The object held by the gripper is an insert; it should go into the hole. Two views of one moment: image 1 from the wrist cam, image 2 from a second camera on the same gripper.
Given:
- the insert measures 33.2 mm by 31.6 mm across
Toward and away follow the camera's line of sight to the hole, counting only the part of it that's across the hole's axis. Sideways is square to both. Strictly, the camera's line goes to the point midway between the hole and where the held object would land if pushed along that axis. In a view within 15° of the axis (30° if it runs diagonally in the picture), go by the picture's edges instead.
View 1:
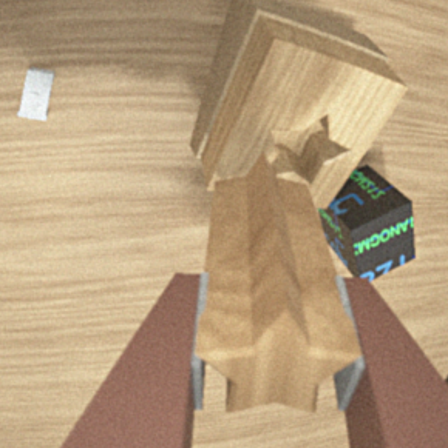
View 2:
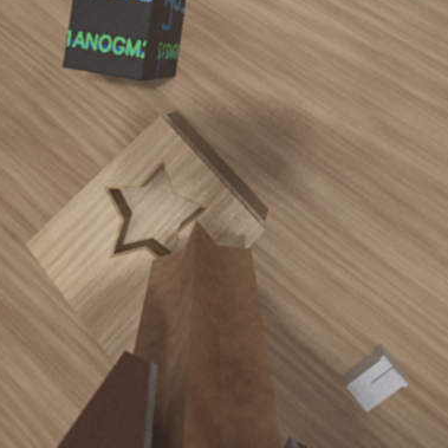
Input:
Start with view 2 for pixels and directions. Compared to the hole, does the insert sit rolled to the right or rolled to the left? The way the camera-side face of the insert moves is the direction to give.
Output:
Left
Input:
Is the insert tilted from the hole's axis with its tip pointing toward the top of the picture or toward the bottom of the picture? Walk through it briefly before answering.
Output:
Tip at (204, 266)
50 mm back along its center line: (200, 407)
If it were straight, that would be at (199, 317)
The difference has a component of 97.6 px toward the bottom of the picture
At about 5.18 px/mm, that's 97.6 / 5.18 = 18.8 mm
Its tail end leans asin(18.8 / 50) = 22° that way, so its tip points toward the top of the picture
Answer: Up
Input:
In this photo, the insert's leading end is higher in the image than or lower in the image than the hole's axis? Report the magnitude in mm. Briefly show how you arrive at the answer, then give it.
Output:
Tip at (204, 266), hole at (151, 215)
Gap along the axis ≈ 23.9 mm
Pushed straight in, it lands at (205, 252)
Its miss has a component of 36.9 px toward the bottom of the picture
Scale that way ≈ 2.78 px/mm
Offset = 36.9 / 2.78 = 13.3 mm
Answer: 13.3 mm lower
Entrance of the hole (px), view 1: (306, 153)
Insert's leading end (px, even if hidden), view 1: (260, 194)
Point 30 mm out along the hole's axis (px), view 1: (328, 204)
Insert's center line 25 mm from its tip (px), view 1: (263, 228)
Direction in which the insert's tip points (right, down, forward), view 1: [0.03, -0.52, 0.85]
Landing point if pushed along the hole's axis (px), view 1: (248, 153)
